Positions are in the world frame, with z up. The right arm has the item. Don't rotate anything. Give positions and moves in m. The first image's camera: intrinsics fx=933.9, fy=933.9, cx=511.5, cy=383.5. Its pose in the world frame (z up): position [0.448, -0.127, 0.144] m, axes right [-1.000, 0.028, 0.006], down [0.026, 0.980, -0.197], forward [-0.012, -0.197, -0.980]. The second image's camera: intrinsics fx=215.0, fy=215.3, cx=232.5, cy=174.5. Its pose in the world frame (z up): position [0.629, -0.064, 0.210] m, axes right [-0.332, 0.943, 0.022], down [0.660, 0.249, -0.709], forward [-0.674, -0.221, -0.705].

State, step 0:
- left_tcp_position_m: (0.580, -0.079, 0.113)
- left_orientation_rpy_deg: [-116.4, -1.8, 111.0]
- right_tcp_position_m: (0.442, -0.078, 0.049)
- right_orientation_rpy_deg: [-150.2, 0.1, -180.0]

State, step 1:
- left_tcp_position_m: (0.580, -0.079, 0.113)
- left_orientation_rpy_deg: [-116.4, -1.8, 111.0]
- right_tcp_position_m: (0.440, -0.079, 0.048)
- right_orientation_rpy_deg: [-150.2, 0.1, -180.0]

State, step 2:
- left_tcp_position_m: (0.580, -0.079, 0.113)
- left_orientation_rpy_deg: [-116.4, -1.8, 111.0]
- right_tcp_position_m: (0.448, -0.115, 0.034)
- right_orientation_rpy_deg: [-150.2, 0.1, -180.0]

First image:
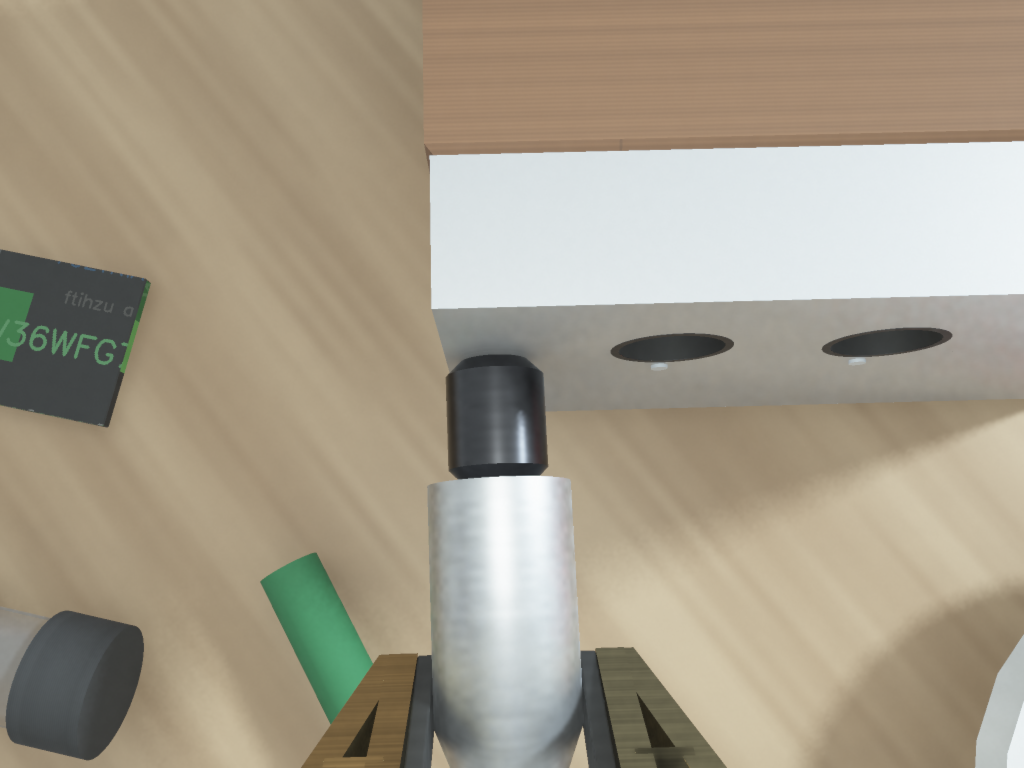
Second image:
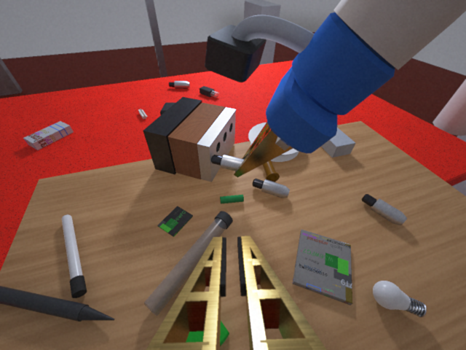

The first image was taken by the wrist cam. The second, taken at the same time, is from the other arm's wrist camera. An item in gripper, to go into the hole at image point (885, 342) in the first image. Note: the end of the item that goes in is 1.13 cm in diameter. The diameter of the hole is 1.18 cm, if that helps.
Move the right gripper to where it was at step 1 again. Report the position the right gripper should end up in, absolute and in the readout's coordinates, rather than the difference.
(0.440, -0.079, 0.048)
